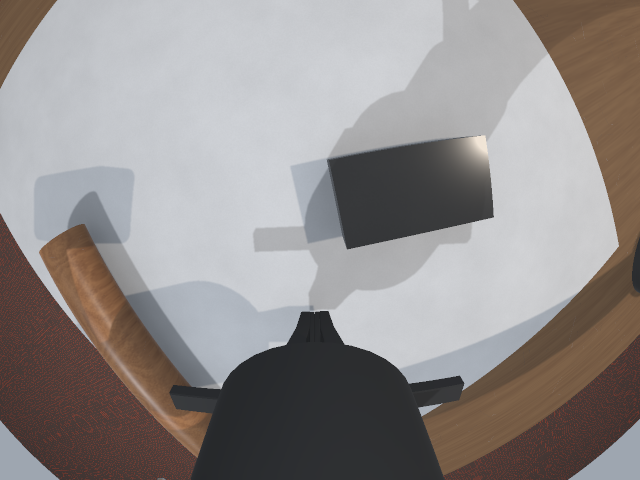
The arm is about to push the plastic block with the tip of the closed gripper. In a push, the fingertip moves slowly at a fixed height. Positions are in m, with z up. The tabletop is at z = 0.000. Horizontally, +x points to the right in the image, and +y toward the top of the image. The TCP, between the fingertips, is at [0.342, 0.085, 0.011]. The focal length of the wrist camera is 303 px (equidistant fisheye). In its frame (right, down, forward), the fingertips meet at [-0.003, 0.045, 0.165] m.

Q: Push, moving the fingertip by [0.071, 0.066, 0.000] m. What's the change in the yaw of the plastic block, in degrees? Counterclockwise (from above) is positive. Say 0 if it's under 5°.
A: 14

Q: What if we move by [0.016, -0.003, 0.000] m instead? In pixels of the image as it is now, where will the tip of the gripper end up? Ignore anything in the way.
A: [343, 324]

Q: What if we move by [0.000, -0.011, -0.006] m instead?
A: [315, 330]
